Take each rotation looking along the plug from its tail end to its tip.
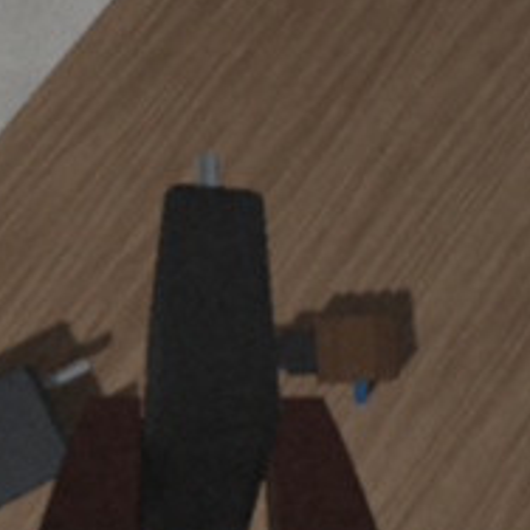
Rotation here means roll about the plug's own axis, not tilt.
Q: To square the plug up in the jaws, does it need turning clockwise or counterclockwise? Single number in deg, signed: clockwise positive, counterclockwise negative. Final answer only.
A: -6

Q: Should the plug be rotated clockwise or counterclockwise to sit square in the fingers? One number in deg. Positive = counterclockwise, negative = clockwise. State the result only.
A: 6
